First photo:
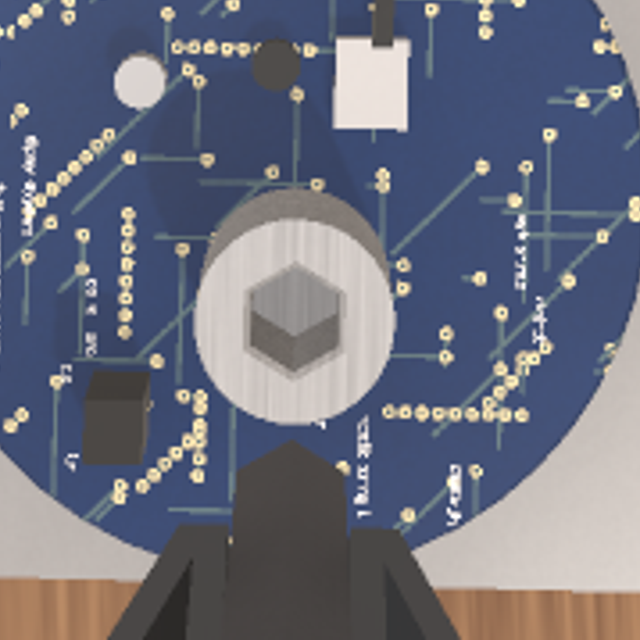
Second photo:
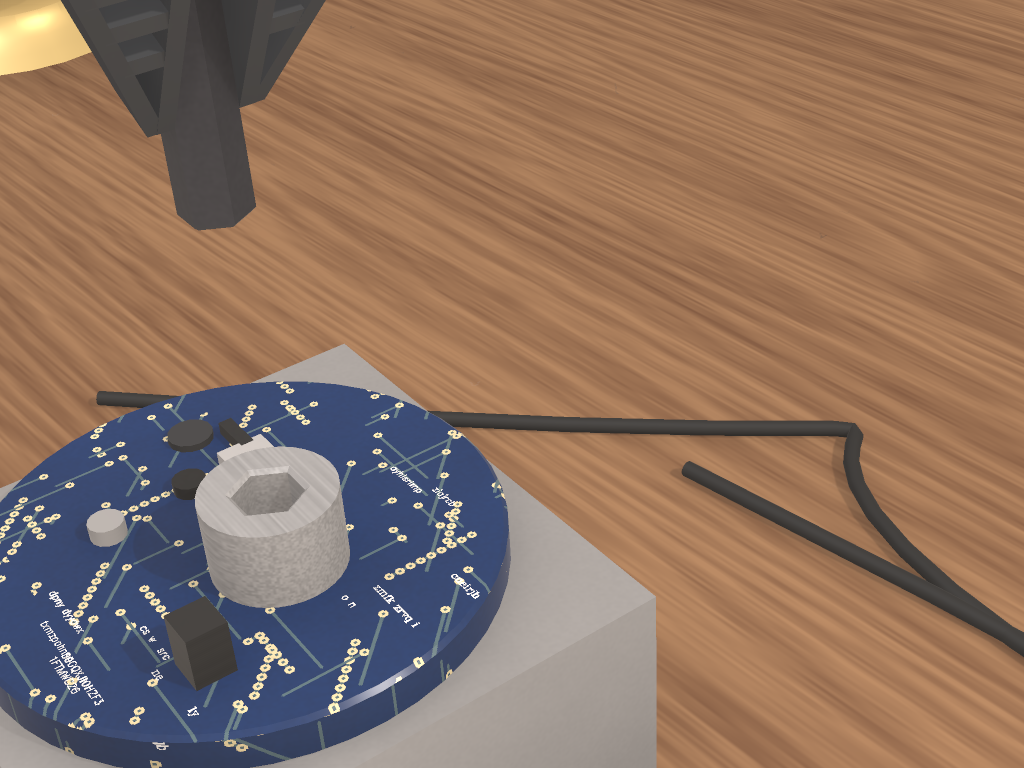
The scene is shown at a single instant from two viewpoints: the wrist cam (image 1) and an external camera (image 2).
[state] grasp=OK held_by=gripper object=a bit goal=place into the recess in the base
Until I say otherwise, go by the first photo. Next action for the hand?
It's lined up and straight, so guide it straight in.
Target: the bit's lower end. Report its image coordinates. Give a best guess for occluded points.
(290, 500)
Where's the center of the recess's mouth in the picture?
(294, 321)
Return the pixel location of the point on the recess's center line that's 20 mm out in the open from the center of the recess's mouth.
(292, 397)
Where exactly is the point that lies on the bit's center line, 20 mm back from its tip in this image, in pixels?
(286, 627)
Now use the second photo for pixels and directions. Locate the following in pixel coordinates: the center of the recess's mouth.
(267, 490)
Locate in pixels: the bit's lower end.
(217, 214)
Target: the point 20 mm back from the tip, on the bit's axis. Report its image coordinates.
(187, 52)
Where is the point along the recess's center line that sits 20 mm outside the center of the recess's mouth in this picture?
(244, 363)
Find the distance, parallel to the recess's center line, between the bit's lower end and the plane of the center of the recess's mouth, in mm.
40.9 mm
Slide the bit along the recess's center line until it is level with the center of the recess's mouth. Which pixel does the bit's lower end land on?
(267, 490)
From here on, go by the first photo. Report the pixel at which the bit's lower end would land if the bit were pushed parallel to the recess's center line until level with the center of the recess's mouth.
(294, 322)
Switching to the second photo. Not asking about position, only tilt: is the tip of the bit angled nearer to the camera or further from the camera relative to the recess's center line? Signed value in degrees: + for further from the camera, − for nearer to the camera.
0
